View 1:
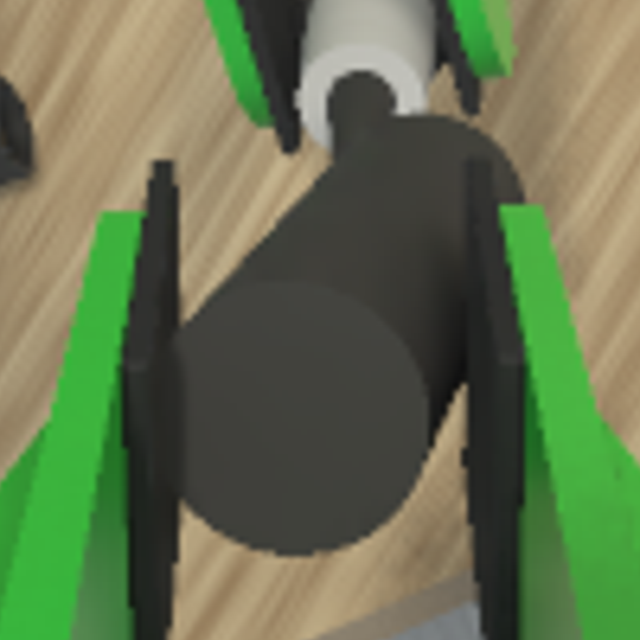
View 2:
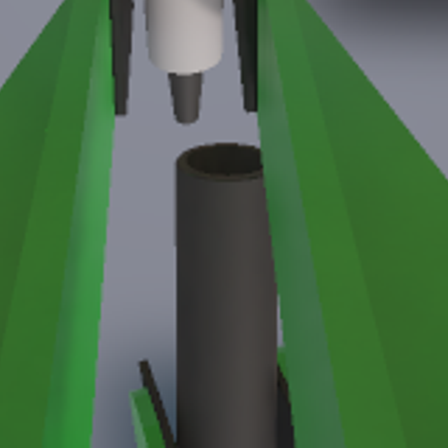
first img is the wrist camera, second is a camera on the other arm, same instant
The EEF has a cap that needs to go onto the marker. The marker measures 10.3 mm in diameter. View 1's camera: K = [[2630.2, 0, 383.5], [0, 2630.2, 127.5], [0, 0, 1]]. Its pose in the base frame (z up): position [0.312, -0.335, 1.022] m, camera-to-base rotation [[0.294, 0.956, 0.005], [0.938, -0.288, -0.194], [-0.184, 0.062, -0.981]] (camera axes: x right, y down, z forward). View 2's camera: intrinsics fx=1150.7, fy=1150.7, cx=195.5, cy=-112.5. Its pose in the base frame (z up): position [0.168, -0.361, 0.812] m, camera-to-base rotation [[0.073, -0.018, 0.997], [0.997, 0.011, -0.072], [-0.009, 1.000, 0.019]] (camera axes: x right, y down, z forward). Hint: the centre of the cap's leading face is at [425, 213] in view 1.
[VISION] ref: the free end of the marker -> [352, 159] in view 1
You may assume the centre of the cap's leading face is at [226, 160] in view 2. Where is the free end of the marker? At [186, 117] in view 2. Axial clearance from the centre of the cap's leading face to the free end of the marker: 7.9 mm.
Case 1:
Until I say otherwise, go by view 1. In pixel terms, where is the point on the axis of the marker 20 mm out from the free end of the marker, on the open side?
[330, 298]
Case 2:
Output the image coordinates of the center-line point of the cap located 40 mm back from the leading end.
[322, 368]
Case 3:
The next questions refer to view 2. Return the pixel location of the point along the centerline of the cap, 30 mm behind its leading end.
[226, 372]
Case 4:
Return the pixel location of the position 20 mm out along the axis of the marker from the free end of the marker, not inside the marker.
[190, 240]
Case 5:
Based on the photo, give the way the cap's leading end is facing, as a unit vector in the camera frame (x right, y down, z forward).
[0.00, -0.99, -0.13]
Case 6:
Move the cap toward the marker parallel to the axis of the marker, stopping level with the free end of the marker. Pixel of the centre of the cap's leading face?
[226, 109]
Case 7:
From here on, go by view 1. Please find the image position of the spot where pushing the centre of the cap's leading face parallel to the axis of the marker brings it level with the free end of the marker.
[430, 161]
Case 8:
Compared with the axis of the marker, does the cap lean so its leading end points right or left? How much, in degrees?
Right, 7°
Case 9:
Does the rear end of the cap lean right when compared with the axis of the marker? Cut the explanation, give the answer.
No
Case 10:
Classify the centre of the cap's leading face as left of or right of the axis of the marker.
Right
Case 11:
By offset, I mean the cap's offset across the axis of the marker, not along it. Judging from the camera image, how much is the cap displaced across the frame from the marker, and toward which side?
5.3 mm toward the right
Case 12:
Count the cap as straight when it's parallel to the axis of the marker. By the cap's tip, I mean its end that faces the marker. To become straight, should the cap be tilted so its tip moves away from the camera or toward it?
It should be tilted so its tip moves toward the camera.
